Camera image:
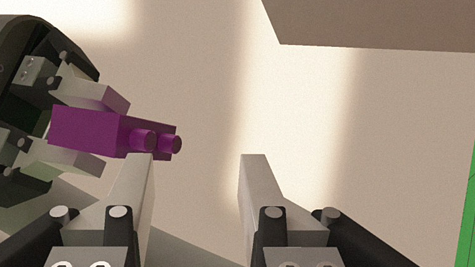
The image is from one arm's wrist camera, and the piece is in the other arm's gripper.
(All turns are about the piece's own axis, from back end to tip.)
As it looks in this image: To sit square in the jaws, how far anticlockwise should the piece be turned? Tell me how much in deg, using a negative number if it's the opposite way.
-17.4
